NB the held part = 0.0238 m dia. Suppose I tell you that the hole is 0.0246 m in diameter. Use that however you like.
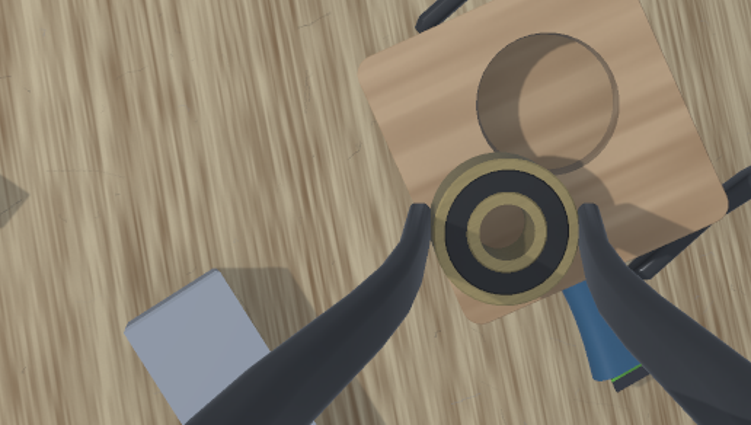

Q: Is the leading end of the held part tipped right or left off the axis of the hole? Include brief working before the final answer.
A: Leading end at [498, 221]
10 mm back along its center line: [507, 232]
If it were straight, that would be at [498, 231]
The difference has a component of 9.1 px right
At about 6.26 px/mm, that's 9.1 / 6.26 = 1.5 mm
Its rear end leans asin(1.5 / 10) = 9° that way, so its leading end points left
Final answer: Left

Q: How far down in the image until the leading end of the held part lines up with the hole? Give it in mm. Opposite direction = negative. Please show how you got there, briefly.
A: Leading end at [498, 221], hole at [547, 104]
Gap along the axis ≈ 1.9 mm
Pushed straight in, it lands at [498, 220]
Its miss has a component of 115.8 px down in the image
Scale that way ≈ 5.82 px/mm
Offset = 115.8 / 5.82 = 19.9 mm
Final answer: -19.9

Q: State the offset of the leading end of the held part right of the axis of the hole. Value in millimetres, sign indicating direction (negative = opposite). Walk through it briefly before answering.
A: Leading end at [498, 221], hole at [547, 104]
Gap along the axis ≈ 1.9 mm
Pushed straight in, it lands at [498, 220]
Its miss has a component of 49.2 px left
Scale that way ≈ 5.84 px/mm
Offset = 49.2 / 5.84 = 8.4 mm
Final answer: -8.4
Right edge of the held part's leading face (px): [566, 220]
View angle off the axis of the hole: 3 degrees
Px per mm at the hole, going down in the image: 5.8
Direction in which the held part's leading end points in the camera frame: [-0.12, -0.03, 0.99]
